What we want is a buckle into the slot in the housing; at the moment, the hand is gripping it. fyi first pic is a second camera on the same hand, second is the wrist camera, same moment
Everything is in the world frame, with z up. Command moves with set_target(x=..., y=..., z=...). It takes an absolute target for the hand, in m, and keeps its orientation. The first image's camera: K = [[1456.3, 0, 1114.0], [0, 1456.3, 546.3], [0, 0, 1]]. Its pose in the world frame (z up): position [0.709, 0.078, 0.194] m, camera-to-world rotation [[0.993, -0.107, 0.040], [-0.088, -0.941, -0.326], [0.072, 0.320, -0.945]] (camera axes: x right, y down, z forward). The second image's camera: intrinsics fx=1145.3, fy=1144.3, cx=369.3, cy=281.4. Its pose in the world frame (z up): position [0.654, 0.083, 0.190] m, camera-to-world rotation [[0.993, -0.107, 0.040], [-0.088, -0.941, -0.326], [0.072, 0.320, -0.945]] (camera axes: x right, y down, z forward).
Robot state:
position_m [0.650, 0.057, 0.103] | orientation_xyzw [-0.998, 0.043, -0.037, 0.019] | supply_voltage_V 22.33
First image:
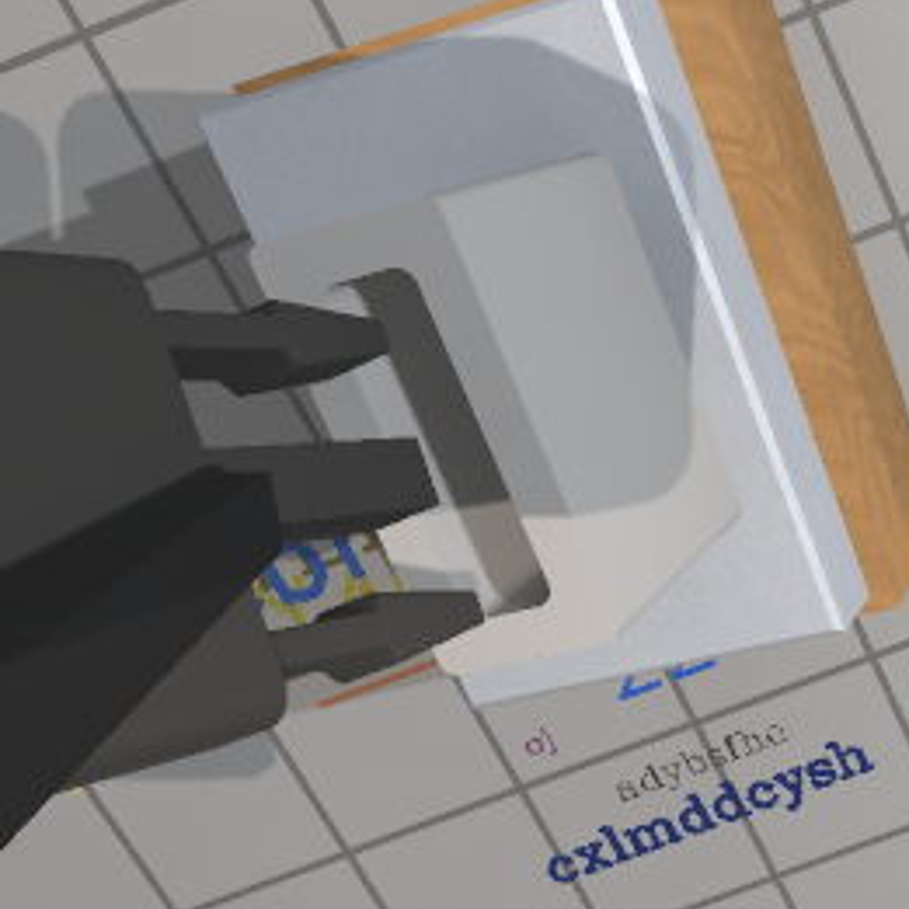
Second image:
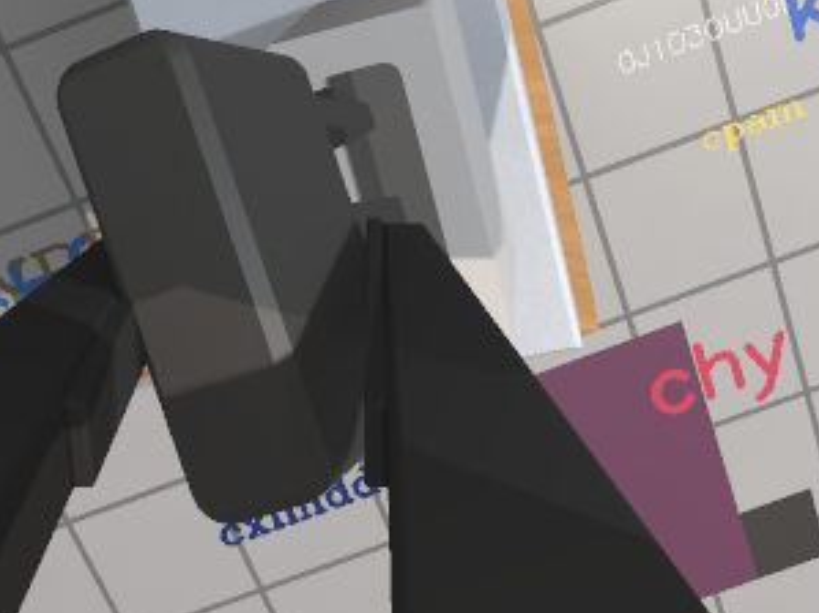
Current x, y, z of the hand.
[0.650, 0.057, 0.103]

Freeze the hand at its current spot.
set_target(x=0.650, y=0.057, z=0.103)

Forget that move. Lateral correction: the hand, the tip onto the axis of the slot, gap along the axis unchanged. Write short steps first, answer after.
Now at [0.650, 0.057, 0.103]
Move by [0.001, 0.001, 0.000]
x: 0.650 + 0.001 = 0.651
y: 0.057 + 0.001 = 0.058
z: 0.103 + 0.000 = 0.103
Answer: set_target(x=0.651, y=0.058, z=0.103)
